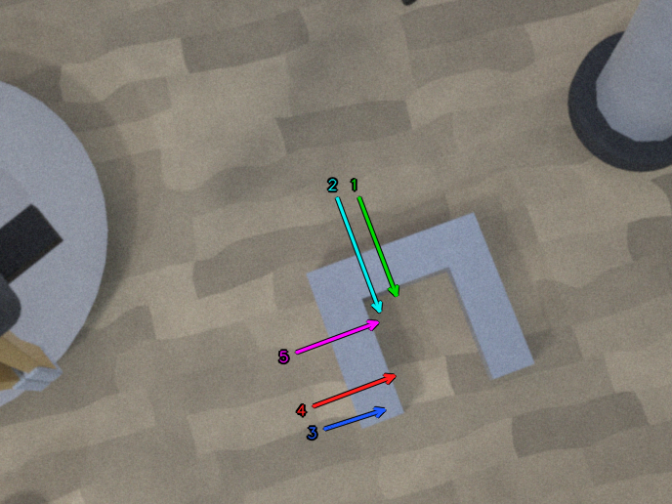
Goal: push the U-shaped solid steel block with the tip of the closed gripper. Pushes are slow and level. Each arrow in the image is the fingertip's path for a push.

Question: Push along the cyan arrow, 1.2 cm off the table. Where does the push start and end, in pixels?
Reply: From (337, 198) to (379, 310)

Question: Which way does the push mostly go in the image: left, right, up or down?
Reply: down

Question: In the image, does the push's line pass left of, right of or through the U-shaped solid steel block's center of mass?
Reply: Left of it

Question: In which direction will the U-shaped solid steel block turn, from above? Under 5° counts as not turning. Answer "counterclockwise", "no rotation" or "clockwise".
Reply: counterclockwise
